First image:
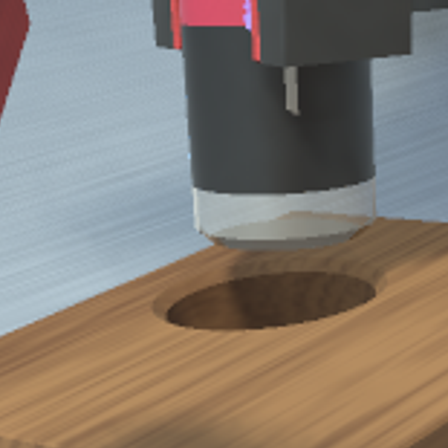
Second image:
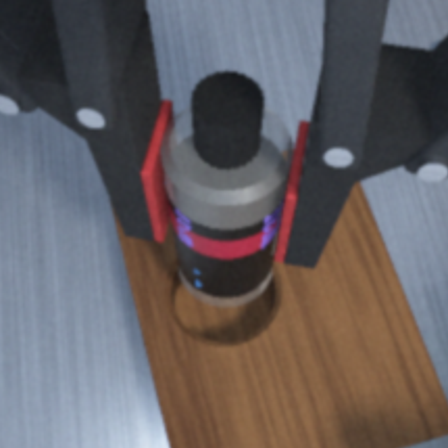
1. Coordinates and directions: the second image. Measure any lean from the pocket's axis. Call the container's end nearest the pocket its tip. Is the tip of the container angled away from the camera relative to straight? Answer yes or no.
no
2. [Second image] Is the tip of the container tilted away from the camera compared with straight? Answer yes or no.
no
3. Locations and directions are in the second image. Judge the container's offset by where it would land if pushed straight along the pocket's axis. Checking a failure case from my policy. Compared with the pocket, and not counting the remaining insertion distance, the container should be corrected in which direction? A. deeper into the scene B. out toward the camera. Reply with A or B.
B
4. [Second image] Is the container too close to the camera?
No.
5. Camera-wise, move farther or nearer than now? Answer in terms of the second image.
Nearer
